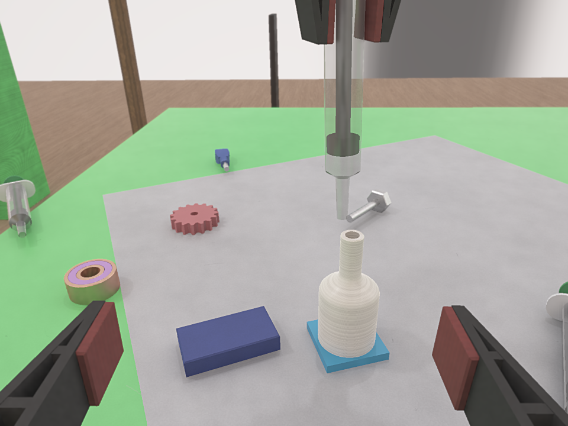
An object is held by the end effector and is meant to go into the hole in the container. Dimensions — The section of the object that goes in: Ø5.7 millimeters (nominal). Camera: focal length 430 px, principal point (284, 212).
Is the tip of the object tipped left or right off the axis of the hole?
right
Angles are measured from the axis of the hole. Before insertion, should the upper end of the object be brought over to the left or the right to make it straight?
right
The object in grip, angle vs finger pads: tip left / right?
right
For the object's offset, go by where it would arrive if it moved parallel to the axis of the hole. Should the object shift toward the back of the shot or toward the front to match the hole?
Toward the front
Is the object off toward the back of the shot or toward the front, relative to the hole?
Toward the back
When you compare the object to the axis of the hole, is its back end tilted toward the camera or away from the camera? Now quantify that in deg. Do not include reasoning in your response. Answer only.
away, 1°
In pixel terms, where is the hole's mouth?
(352, 235)
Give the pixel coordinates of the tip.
(342, 217)
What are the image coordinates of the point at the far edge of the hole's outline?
(352, 231)
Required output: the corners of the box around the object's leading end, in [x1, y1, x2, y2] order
[336, 215, 347, 220]
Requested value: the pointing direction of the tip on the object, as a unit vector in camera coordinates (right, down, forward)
[0.05, 0.90, 0.44]
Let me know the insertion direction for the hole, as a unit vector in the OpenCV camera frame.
[0.02, 0.89, 0.45]
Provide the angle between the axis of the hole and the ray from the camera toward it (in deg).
60°
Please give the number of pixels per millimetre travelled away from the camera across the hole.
1.2
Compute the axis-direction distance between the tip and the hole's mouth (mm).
6 mm
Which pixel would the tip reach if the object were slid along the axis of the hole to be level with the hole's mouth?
(341, 230)
